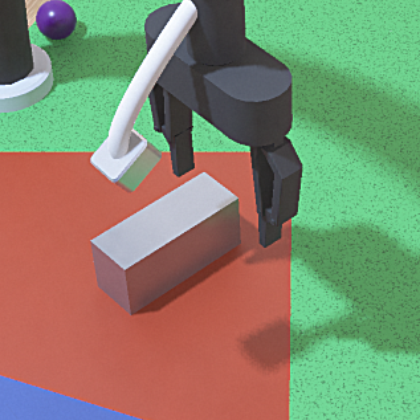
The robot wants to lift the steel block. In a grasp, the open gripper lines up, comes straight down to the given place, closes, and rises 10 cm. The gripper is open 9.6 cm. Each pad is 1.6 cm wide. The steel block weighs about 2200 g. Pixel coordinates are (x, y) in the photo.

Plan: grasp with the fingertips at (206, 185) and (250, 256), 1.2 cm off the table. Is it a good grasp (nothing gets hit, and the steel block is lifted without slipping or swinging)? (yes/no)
no
